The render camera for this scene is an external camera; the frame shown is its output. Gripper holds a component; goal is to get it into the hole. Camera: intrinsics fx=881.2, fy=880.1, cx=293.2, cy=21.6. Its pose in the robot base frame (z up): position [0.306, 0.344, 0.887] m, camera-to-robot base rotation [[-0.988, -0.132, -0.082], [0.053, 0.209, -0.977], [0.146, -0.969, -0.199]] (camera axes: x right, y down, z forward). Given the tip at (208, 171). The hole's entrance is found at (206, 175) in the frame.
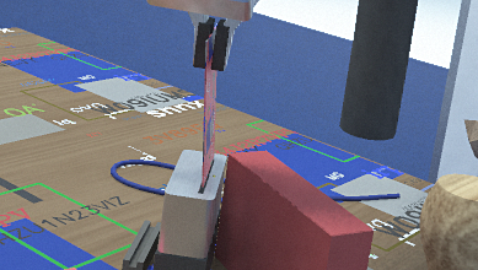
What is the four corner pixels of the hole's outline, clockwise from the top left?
(210, 158), (214, 159), (203, 193), (198, 193)
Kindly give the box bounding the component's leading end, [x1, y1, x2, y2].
[202, 156, 214, 186]
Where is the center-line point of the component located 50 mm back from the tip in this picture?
(210, 91)
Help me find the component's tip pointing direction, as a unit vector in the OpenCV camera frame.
[-0.04, 0.98, 0.19]
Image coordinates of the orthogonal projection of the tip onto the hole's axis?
(206, 174)
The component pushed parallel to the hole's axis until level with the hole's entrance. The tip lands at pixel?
(208, 171)
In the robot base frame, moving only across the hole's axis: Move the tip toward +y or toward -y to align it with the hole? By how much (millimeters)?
+y, 5.6 mm
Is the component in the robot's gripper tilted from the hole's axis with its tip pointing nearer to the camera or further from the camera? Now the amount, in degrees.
nearer, 1°
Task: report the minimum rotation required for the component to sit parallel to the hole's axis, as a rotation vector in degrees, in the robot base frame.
[-1, -6, 0]
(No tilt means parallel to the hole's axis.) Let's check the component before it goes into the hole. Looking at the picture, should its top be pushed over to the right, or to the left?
Right
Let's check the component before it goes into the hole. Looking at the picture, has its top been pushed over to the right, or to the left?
Left
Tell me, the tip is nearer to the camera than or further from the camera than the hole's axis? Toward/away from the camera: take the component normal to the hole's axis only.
further
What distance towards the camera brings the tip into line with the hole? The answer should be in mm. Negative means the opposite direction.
5.6
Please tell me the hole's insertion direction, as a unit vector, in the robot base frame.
[0.00, 0.00, -1.00]
